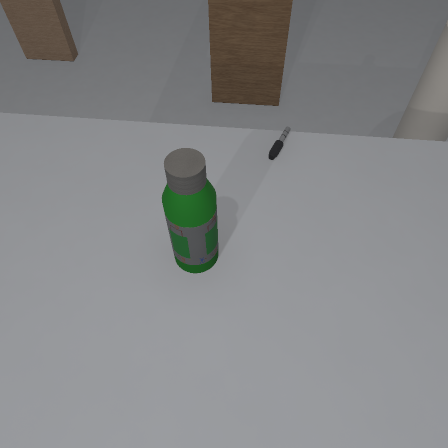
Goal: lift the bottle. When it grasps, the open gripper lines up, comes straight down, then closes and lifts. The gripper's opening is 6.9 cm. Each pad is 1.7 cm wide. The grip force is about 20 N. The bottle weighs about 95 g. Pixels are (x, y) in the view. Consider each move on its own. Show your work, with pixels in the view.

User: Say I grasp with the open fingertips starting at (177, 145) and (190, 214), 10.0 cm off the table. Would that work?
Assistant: Way in: clear.
The fingers overlap it by 1.9 cm from their tips.
Width at the pads: 2.7 cm
Once gripped, the pads press on it head-on.
Weight: about 95 g
Center of mass: (192, 220), 0.2 cm horizontally from the middle of where it's gripped
The pads can hold that.
Answer: Yes.

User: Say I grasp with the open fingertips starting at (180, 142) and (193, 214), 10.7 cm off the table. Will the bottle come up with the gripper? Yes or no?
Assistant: Way in: clear.
The fingers overlap it by 1.2 cm from their tips.
Width at the pads: 2.7 cm
Once gripped, the pads press on it head-on.
Weight: about 95 g
Center of mass: (192, 220), 0.0 cm horizontally from the middle of where it's gripped
The pads can hold that.
Answer: Yes

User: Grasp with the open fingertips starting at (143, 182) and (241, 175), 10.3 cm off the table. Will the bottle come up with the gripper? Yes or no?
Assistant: Way in: clear.
The fingers overlap it by 1.5 cm from their tips.
Width at the pads: 2.8 cm
Once gripped, the pads press on it head-on.
Weight: about 95 g
Center of mass: (192, 220), 0.2 cm horizontally from the middle of where it's gripped
The pads can hold that.
Answer: Yes
